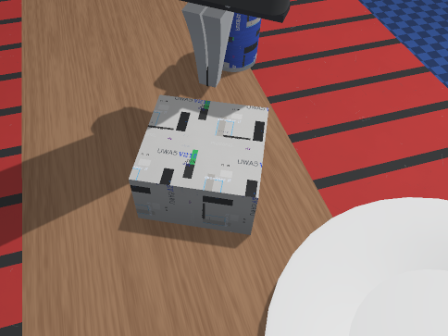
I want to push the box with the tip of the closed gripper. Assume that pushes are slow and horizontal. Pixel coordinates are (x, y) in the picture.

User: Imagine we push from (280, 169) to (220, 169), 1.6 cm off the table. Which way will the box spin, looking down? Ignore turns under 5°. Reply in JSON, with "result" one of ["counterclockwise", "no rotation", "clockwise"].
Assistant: {"result": "no rotation"}

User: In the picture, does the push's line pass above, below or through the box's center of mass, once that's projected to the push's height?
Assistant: Through it
